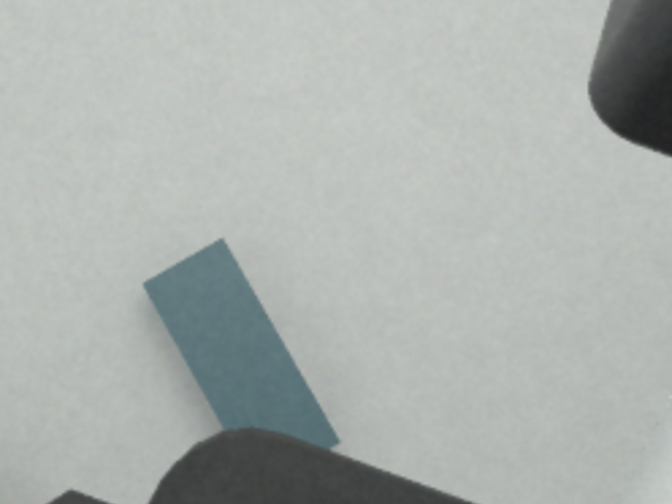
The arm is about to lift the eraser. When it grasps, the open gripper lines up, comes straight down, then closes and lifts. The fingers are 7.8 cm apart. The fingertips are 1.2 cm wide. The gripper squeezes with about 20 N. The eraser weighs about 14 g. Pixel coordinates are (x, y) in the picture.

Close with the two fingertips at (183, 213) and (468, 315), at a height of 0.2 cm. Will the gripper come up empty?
Yes
